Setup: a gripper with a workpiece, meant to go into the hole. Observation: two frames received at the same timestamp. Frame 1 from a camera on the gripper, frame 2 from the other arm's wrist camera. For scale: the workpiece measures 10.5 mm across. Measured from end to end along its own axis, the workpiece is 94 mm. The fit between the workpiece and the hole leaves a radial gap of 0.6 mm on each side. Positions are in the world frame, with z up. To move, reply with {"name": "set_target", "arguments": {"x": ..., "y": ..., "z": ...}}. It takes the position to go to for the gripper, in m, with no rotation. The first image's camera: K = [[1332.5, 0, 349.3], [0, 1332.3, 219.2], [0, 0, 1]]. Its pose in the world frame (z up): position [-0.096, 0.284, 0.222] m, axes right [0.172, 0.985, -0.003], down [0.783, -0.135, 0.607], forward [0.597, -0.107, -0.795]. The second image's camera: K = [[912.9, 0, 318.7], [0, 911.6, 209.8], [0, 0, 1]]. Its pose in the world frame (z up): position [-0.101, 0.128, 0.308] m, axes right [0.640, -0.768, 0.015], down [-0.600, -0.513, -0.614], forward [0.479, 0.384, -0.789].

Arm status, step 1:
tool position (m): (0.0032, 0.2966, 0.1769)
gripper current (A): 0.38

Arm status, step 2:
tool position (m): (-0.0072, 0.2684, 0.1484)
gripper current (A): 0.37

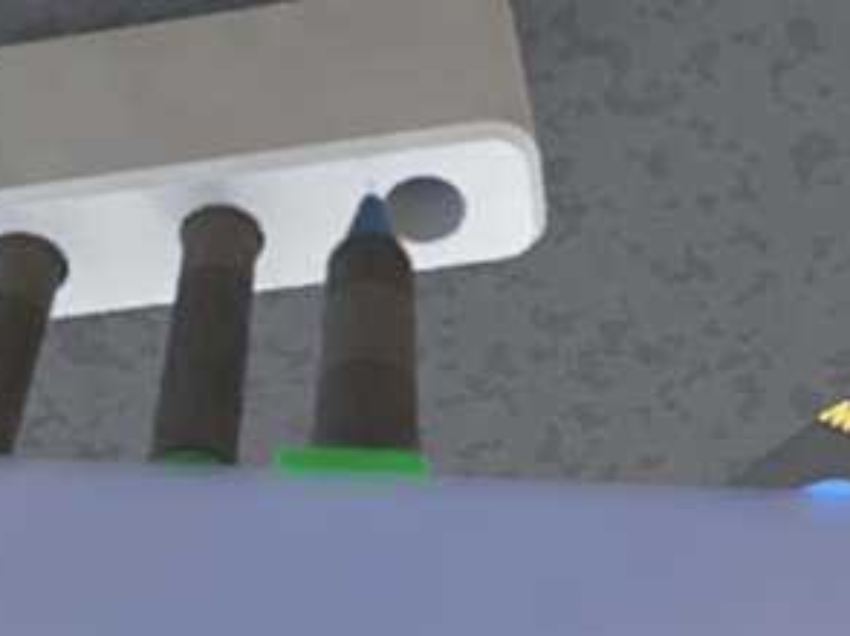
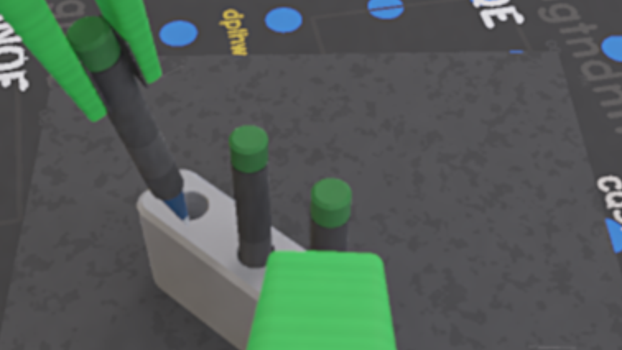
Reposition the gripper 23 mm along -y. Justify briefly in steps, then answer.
Now at (-0.0072, 0.2684, 0.1484)
Move by (0.0000, -0.0230, 0.0000)
x: -0.0072 + 0.0000 = -0.0072
y: 0.2684 - 0.0230 = 0.2454
z: 0.1484 + 0.0000 = 0.1484
Answer: {"name": "set_target", "arguments": {"x": -0.0072, "y": 0.2454, "z": 0.1484}}
